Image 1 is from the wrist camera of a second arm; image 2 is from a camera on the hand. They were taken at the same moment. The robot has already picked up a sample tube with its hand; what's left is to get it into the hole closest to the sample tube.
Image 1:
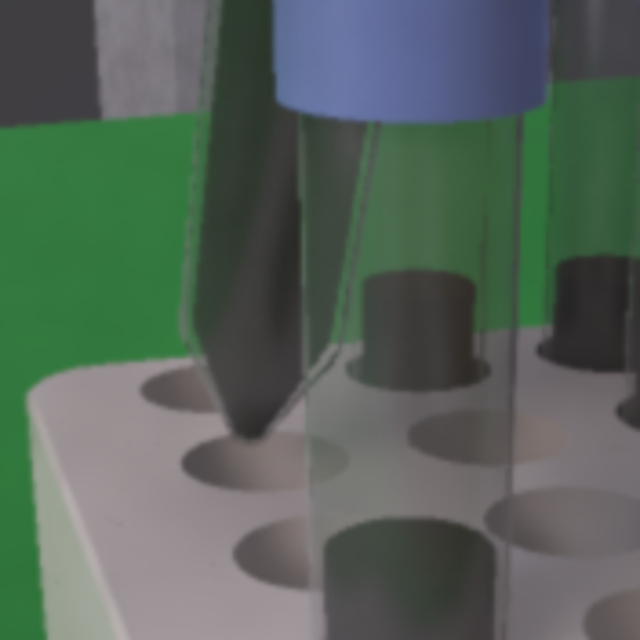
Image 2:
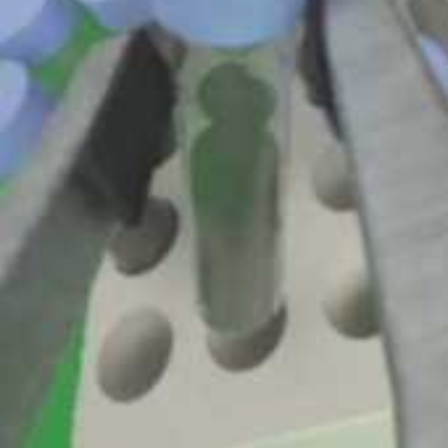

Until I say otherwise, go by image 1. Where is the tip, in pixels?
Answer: [248, 432]
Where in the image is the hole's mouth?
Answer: [265, 460]
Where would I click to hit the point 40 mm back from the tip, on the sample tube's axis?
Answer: [279, 190]
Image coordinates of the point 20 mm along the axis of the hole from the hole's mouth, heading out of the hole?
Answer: [261, 314]
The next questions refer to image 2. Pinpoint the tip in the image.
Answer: [239, 325]
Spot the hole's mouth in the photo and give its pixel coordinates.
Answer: [245, 322]
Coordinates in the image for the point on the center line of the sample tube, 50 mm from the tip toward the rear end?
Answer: [236, 213]
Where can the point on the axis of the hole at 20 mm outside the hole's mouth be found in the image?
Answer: [205, 291]
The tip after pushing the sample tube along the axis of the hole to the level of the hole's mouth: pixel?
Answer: [247, 331]
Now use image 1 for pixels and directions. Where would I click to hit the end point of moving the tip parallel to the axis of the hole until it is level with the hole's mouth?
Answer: [249, 462]
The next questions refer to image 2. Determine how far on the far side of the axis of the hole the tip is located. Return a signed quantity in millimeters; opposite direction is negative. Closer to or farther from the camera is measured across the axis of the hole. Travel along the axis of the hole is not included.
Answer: -1.9
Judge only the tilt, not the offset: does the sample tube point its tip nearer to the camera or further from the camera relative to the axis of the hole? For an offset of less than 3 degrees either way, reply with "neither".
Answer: further
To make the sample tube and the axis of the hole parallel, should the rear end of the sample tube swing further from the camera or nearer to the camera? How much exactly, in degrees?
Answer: further, 20 degrees
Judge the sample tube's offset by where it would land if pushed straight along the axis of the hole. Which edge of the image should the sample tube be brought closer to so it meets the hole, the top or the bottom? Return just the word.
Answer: top
